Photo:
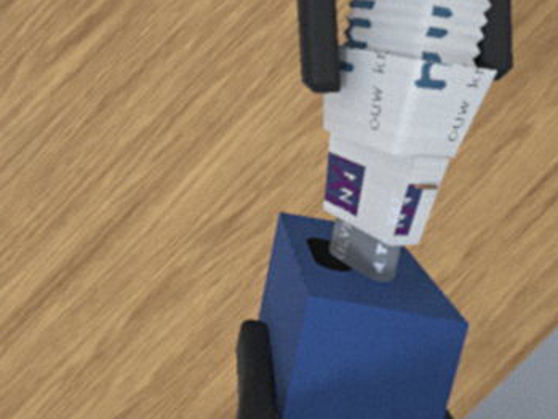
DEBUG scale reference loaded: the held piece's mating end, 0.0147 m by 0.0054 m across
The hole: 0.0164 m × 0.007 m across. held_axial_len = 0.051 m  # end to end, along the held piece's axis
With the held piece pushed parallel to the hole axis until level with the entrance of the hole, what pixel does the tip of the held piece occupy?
[359, 266]
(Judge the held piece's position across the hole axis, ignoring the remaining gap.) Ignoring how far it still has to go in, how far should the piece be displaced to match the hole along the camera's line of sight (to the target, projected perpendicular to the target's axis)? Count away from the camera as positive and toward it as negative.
+2 mm
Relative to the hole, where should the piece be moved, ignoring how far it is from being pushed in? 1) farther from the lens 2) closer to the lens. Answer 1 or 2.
1
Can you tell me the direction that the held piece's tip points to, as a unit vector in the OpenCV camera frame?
[-0.15, 0.97, 0.18]
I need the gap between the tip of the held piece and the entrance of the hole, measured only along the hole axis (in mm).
0
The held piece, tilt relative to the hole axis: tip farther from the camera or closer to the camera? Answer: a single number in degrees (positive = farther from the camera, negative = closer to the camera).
0
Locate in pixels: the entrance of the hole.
[327, 253]
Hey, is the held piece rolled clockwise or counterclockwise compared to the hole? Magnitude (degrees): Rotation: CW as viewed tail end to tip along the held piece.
29° counterclockwise
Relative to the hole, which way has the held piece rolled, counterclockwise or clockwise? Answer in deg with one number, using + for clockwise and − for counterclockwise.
-29
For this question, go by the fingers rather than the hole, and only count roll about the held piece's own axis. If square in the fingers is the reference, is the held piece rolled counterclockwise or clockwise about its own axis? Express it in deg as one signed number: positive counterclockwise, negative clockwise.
28
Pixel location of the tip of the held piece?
[359, 264]
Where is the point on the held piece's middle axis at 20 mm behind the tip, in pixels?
[381, 162]
